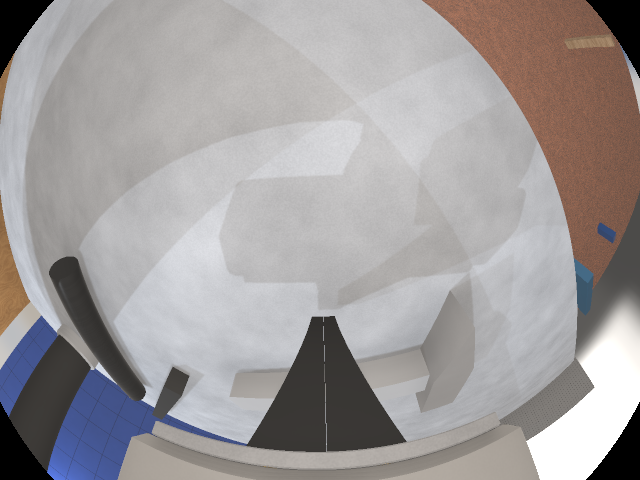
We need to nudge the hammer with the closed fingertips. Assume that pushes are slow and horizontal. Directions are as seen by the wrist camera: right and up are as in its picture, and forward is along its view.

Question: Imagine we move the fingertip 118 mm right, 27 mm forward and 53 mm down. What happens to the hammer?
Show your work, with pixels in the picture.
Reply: The push goes from (323, 321) to (468, 356).
In the picture, it goes mostly right.
The center of mass is at (434, 373). Projected to the push's height, it's at (431, 367).
The push's line passes above the center of mass.
Pushing right, above the center of mass, turns it clockwise.
Answer: It slides, and turns clockwise by about 45° (seen from above).

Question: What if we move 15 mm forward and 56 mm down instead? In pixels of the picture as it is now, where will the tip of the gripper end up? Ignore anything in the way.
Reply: (322, 389)
